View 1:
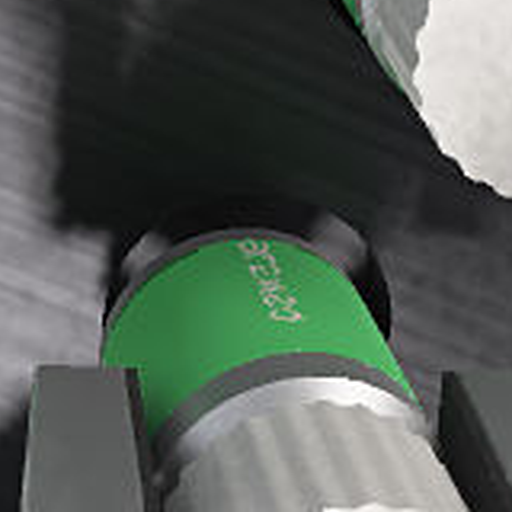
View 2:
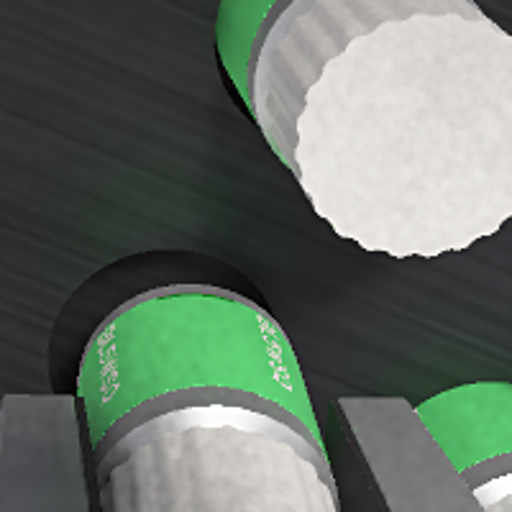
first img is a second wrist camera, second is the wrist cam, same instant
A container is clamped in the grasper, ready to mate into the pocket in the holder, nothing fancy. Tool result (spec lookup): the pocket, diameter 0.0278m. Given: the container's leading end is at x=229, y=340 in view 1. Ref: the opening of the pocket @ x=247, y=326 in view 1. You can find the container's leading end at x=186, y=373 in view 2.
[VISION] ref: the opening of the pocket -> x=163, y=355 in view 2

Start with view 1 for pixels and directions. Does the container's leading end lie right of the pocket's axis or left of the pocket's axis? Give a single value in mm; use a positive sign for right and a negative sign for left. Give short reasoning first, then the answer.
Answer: Leading end at x=229, y=340, pocket at x=247, y=326
Gap along the axis ≈ 3.0 mm
Pushed straight in, it lands at x=224, y=322
Its miss has a component of 20.9 px left
Scale that way ≈ 10.53 px/mm
Offset = 20.9 / 10.53 = 2.0 mm
So: -2.0

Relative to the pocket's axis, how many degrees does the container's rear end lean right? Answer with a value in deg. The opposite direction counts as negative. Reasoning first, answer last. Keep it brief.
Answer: Leading end at x=229, y=340
20 mm back along its center line: x=284, y=480
If it were straight, that would be at x=266, y=482
The difference has a component of 17.7 px right
At about 12.27 px/mm, that's 17.7 / 12.27 = 1.4 mm
Its rear end leans asin(1.4 / 20) = 4° that way, so its leading end points left
So: 4

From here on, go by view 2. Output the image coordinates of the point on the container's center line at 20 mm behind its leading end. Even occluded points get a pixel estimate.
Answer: x=205, y=487

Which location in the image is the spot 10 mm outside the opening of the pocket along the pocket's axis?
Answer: x=177, y=406

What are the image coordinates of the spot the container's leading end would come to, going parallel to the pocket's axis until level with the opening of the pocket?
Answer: x=182, y=358

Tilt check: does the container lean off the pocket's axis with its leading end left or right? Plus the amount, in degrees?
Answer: right, 4°
